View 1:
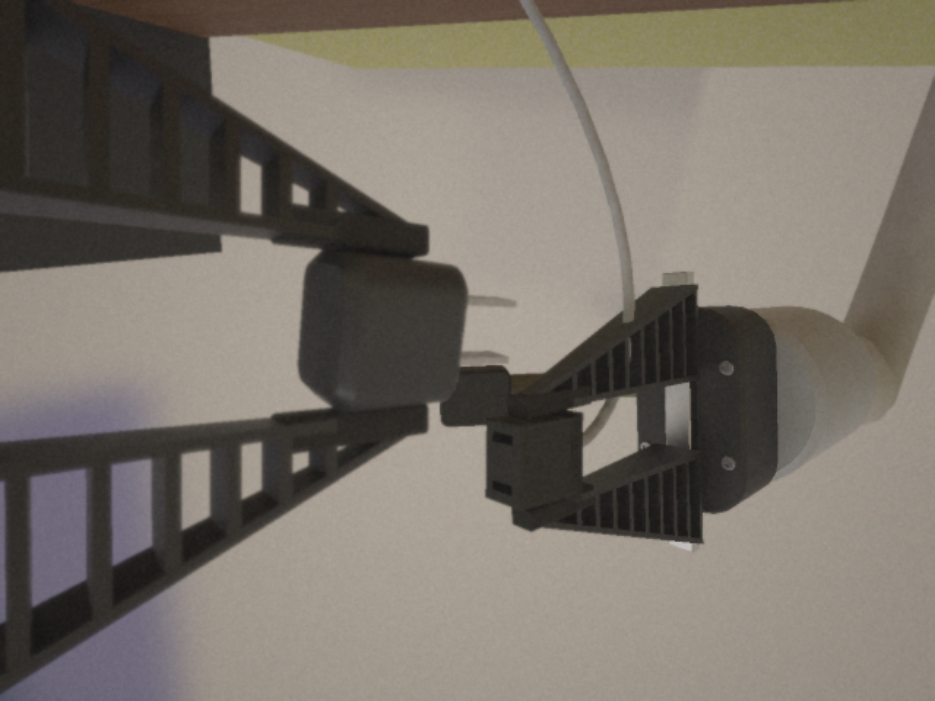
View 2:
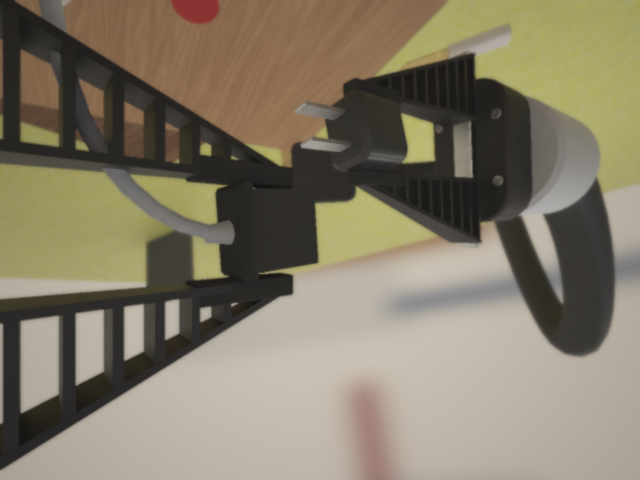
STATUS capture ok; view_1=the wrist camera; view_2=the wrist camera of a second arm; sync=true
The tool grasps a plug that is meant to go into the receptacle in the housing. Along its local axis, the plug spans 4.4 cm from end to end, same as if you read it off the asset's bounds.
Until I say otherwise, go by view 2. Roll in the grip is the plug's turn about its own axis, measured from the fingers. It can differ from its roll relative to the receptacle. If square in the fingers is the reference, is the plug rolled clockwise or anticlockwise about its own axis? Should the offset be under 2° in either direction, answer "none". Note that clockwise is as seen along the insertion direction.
Clockwise
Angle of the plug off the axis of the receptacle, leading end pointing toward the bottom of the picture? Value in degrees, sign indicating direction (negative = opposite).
-0.8
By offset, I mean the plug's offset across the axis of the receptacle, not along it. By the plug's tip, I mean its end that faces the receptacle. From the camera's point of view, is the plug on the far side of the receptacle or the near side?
The far side
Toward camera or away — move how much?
16 mm toward the camera.
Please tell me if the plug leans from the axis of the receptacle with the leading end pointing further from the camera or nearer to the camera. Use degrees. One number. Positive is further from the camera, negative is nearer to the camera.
0.2
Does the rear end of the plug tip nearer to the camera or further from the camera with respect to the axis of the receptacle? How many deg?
Nearer, 0.2°
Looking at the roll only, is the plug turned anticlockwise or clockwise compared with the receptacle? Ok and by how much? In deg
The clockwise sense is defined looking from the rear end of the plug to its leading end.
Clockwise, 11.1°
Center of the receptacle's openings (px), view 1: (502, 463)
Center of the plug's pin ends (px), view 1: (504, 329)
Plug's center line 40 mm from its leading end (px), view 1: (341, 328)
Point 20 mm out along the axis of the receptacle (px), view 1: (439, 476)
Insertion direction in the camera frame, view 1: [0.77, 0.01, 0.64]
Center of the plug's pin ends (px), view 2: (302, 124)
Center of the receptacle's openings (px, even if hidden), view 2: (303, 226)
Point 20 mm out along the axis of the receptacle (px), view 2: (350, 222)
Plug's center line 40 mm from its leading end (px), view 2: (380, 137)
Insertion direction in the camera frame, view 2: [-0.77, 0.07, -0.64]
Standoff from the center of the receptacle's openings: 10 mm
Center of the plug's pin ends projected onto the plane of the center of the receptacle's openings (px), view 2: (277, 120)
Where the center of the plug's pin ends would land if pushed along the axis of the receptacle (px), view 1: (534, 330)
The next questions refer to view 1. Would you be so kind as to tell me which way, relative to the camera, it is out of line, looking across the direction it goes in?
Toward the camera
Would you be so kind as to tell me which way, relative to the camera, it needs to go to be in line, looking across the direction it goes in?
Away from the camera
